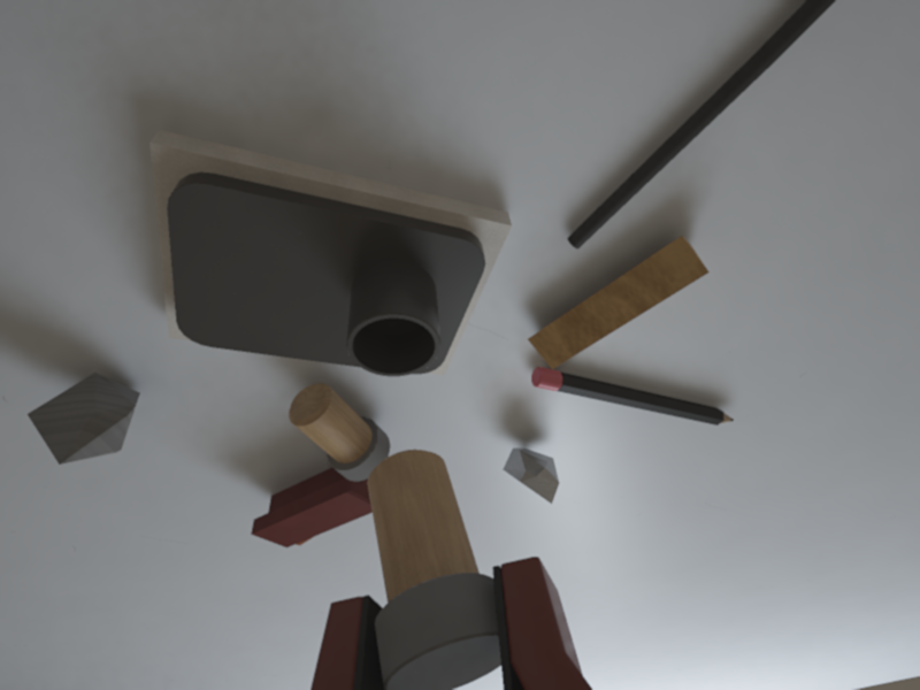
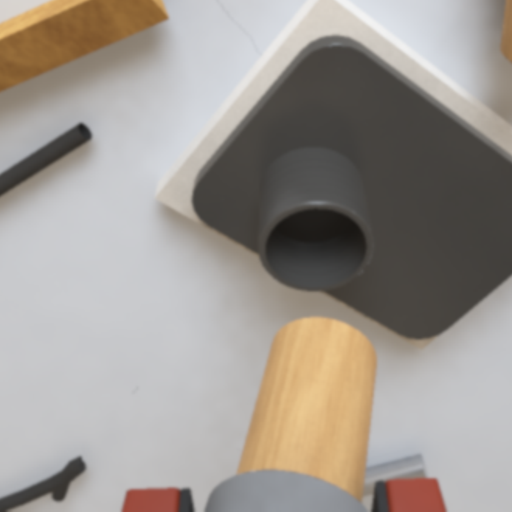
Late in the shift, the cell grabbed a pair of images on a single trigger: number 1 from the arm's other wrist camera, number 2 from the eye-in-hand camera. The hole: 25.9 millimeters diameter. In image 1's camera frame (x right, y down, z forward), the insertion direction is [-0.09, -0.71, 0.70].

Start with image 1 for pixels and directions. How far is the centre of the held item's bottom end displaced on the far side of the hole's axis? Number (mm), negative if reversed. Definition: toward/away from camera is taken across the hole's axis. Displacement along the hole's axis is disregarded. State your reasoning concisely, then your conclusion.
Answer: Image 1: leading end at (406, 470), hole at (394, 347)
Image 2: leading end at (325, 348), hole at (316, 249)
Let g be the gap along the axis, d the offset away from image 1's camera, and s the offset to the right in image 1
s ≈ 3.2 mm
In image 1 it looks 33.3 mm out along the axis: 0.73 g + 0.68 d - 0.01 s = 33.3
In image 2 it looks 20.0 mm out along the axis: 0.64 g - 0.67 d - 0.37 s = 20.0
Solving: g = 39.7 mm, d = 6.3 mm
=> 6.3
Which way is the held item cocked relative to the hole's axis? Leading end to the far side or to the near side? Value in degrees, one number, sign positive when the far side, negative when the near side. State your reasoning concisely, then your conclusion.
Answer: If it were straight, the held item would be seen about 60° from end-on
It's seen about 55° from end-on
Its rear end leans 60 - 55 = 5° to the near side, so its leading end points to the far side
=> 5
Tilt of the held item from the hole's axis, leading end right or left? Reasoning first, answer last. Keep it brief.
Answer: Leading end at (406, 470)
30 mm back along its center line: (431, 578)
If it were straight, that would be at (408, 587)
The difference has a component of 23.7 px right
At about 4.38 px/mm, that's 23.7 / 4.38 = 5.4 mm
Its rear end leans asin(5.4 / 30) = 10° that way, so its leading end points left
=> left
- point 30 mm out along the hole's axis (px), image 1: (393, 427)
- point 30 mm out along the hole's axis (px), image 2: (323, 337)
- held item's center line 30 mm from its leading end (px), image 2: (299, 486)
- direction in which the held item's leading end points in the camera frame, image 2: [0.16, -0.52, 0.84]
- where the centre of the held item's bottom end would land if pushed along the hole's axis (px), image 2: (315, 227)
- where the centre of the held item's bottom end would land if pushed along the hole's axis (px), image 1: (404, 360)
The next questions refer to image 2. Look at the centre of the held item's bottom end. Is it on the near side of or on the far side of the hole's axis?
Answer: near side
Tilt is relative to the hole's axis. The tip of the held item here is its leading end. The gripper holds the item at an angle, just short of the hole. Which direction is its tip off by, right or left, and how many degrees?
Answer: Right, 12 degrees
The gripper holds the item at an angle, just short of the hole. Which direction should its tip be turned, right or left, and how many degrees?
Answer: Left, 12 degrees
